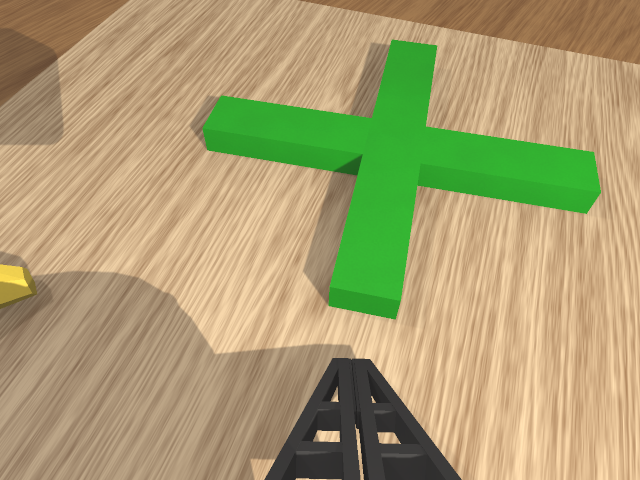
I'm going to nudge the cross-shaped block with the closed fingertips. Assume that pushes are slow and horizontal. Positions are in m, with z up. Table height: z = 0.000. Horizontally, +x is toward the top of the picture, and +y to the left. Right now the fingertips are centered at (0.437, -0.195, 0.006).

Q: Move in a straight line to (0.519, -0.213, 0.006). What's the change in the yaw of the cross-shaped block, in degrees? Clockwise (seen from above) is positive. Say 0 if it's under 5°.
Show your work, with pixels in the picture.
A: The push goes from (351, 366) to (387, 177).
In the picture, it goes mostly up.
The center of mass is at (393, 151).
The push's line passes through the center of mass.
Pushing up, through the center of mass, slides it with almost no turn.
Answer: 0

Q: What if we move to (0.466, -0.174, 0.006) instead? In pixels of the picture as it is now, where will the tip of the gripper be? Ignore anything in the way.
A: (288, 285)

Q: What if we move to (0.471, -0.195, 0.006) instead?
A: (347, 275)
